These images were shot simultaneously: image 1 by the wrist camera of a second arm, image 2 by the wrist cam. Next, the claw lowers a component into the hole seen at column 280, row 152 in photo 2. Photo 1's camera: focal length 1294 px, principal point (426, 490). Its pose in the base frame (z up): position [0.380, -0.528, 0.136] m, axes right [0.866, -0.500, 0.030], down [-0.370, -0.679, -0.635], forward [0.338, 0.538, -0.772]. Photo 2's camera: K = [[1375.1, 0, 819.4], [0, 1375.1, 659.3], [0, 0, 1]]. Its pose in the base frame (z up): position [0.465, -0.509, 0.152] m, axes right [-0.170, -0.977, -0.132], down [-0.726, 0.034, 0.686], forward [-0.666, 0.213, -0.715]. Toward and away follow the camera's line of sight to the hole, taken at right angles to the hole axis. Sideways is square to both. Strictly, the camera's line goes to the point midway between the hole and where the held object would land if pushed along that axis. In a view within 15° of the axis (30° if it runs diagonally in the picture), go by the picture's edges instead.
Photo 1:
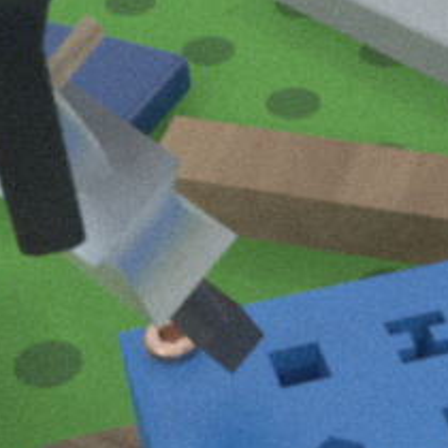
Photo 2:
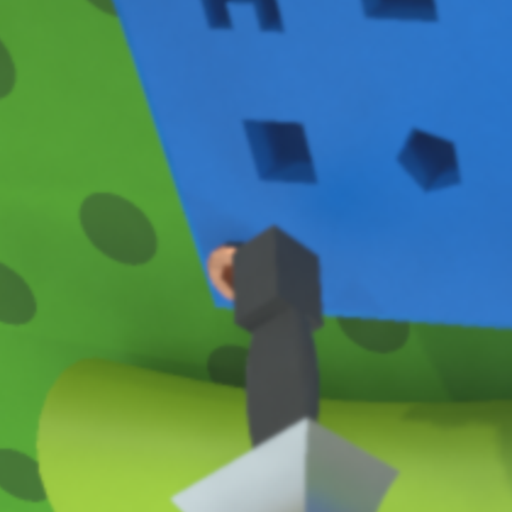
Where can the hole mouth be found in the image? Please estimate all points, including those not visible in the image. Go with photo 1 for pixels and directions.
(299, 364)

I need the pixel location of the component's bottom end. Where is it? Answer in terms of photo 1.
(231, 341)

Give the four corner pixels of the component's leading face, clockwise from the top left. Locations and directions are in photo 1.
(229, 308), (266, 336), (233, 375), (197, 347)

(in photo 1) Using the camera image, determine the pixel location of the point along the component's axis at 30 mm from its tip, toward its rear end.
(118, 218)

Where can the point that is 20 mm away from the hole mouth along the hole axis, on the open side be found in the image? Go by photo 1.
(290, 222)

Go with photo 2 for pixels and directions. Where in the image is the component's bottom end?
(276, 252)

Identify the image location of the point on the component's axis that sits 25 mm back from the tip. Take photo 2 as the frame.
(286, 467)

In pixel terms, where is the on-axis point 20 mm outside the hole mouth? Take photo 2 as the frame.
(182, 252)

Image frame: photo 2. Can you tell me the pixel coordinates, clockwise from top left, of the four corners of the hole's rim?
(241, 119), (302, 122), (318, 184), (259, 180)

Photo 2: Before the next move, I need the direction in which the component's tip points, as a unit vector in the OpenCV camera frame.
[-0.21, -0.88, 0.43]

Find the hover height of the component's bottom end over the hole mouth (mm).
5.7 mm

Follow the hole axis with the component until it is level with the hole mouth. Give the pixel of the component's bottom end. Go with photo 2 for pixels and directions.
(300, 224)

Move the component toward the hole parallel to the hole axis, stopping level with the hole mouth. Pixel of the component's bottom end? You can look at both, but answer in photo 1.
(235, 379)

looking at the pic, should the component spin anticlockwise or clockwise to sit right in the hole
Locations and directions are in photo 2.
clockwise

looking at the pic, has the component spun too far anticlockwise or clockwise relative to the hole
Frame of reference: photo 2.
anticlockwise

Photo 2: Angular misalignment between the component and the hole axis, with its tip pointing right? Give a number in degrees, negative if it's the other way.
-28

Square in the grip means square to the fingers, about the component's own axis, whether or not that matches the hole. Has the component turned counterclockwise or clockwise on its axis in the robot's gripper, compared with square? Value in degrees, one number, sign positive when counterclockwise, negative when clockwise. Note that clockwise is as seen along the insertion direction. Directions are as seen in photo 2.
+28

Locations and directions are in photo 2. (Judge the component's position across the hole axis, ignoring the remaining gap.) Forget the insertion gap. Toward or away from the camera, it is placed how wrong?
Too far away from the camera

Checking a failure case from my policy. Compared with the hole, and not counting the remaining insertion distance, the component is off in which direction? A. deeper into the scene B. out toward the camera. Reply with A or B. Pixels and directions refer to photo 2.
A

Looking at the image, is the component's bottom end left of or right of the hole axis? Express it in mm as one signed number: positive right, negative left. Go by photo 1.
-7.1
